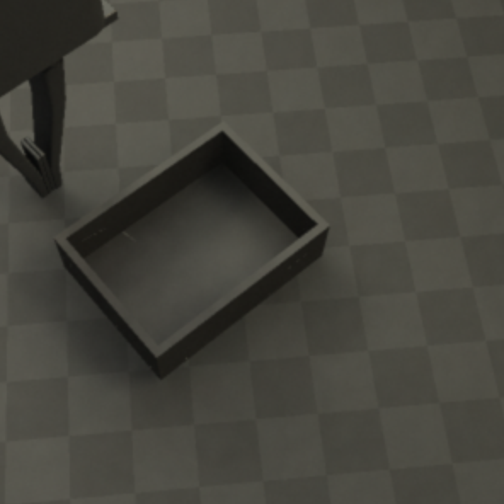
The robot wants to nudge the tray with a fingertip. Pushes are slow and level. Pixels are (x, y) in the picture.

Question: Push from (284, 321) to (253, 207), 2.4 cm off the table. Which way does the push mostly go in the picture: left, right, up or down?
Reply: up

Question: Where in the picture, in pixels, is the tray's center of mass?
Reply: (193, 251)

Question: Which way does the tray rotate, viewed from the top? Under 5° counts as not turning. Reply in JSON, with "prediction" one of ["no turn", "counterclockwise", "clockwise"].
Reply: {"prediction": "counterclockwise"}
